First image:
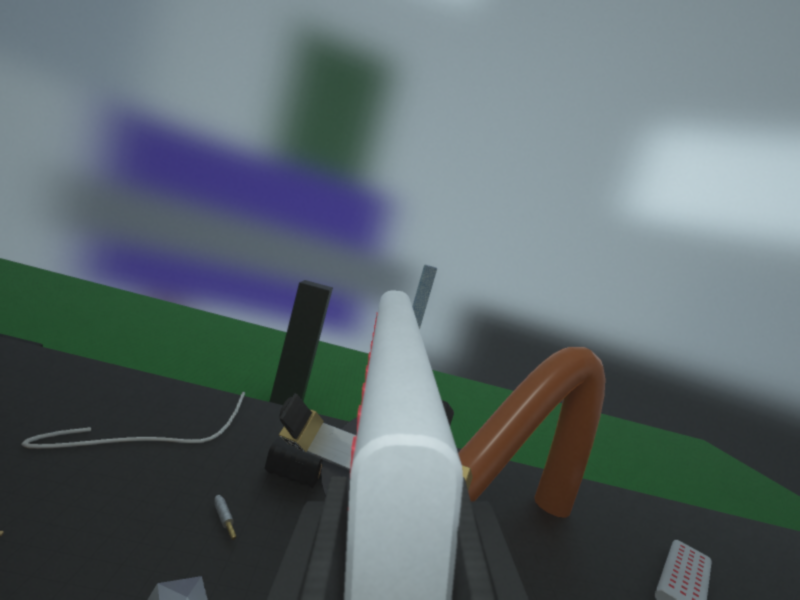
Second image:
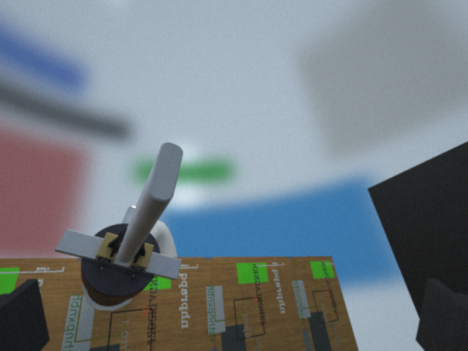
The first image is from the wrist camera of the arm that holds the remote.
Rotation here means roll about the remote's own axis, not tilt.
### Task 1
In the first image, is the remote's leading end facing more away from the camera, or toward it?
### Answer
Away

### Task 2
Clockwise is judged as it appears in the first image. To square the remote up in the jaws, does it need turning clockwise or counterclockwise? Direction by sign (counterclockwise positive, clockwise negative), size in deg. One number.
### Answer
4

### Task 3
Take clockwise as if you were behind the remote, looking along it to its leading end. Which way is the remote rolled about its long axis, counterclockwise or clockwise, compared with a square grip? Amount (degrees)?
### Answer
Clockwise, 4°

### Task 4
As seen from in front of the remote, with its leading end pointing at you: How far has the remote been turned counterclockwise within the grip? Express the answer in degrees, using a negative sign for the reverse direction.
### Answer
4

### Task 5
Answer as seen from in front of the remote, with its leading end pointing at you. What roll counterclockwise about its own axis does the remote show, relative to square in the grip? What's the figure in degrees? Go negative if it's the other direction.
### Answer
4
